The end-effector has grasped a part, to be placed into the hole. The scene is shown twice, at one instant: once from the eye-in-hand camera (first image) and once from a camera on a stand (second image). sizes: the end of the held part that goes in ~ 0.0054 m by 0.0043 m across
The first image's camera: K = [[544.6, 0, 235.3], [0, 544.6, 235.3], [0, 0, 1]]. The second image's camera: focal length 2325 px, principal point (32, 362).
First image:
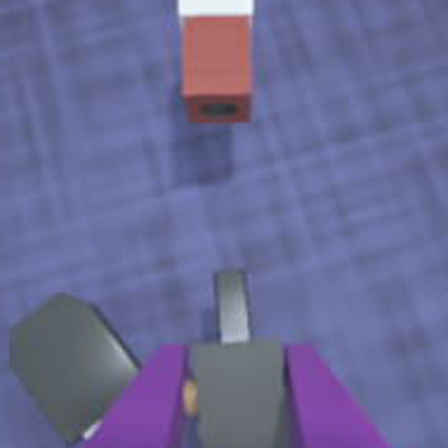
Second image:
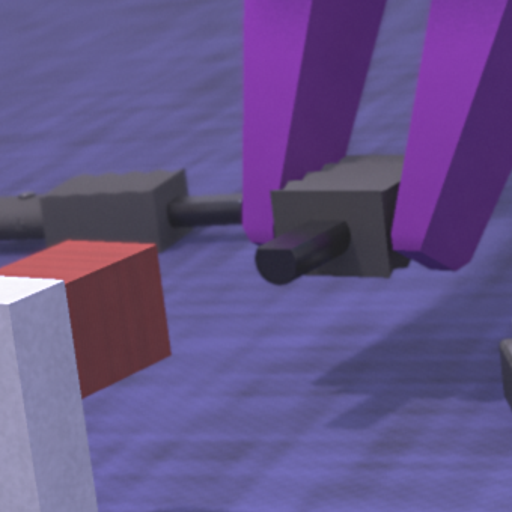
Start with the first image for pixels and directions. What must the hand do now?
Tilt the part's tail end 4° left, pivoting on its tip. Shift the part 1 mm left and 4 mm to the near side. Then push it straight in.
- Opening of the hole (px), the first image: (218, 109)
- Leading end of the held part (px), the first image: (228, 271)
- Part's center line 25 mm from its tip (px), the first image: (243, 425)
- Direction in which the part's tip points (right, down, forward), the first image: [-0.10, -0.97, 0.23]
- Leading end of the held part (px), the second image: (275, 262)
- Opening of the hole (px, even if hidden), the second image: (119, 297)
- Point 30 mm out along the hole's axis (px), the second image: (290, 220)
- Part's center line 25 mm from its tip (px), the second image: (384, 204)
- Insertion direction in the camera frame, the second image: [-0.64, 0.30, -0.71]
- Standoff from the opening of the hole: 28 mm
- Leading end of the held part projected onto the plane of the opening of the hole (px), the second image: (116, 336)
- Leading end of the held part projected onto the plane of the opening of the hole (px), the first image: (225, 119)

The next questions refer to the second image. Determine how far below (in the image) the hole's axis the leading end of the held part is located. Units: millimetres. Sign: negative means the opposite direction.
3

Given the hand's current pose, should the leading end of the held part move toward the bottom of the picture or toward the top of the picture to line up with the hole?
Up
